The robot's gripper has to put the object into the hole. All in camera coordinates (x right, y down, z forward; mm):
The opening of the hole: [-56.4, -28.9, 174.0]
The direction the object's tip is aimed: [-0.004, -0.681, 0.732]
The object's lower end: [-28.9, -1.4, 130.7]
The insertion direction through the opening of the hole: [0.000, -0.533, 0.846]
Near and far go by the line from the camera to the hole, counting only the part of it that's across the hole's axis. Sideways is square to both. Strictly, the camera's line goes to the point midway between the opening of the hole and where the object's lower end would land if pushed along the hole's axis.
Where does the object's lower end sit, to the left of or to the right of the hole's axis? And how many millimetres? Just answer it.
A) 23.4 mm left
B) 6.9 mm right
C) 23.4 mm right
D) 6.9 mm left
C
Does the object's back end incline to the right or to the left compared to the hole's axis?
Right
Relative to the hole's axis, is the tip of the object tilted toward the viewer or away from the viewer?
Toward
